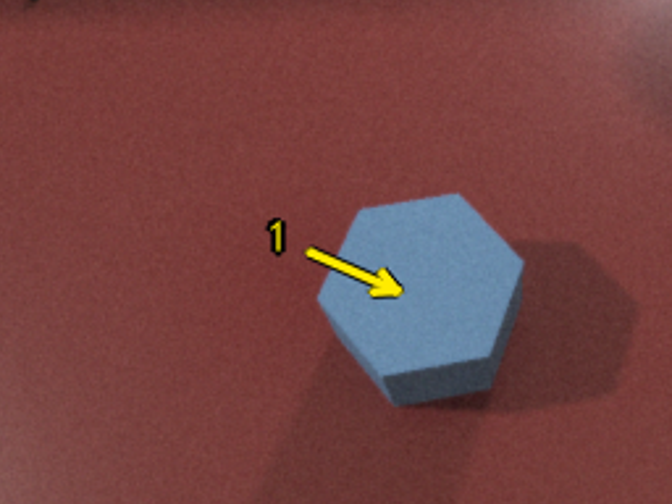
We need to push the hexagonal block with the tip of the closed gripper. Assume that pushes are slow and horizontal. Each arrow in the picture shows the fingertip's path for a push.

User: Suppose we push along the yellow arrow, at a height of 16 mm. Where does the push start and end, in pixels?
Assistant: From [310, 252] to [397, 290]

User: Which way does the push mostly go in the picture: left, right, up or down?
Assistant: right

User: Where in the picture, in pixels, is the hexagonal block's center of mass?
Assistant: [426, 300]

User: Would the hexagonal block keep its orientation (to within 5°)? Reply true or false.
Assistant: true
